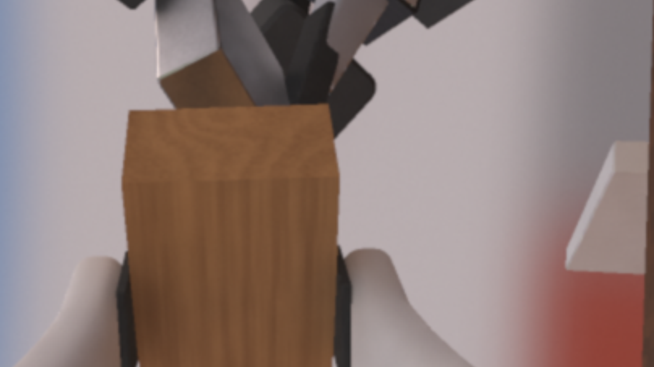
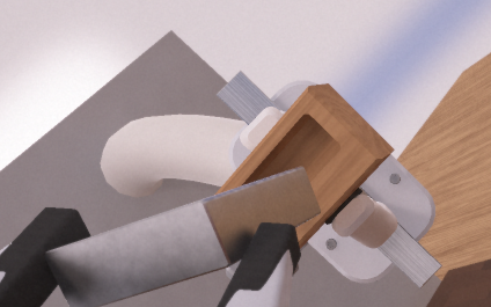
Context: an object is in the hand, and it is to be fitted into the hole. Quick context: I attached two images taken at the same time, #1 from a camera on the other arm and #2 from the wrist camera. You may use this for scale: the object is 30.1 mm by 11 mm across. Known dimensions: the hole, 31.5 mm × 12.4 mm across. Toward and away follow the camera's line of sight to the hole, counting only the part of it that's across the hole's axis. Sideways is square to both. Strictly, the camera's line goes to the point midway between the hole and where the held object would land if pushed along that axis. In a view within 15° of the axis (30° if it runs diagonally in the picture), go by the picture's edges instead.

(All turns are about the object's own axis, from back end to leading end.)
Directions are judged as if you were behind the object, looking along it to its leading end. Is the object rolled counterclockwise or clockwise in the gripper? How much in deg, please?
Counterclockwise, 21.4°
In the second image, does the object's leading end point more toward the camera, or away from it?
Away
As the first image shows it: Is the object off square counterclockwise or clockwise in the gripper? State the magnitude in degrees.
Clockwise, 21.4°
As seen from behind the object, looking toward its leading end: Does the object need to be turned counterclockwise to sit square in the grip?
No
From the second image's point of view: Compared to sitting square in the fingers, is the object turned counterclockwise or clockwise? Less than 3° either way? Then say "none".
Counterclockwise
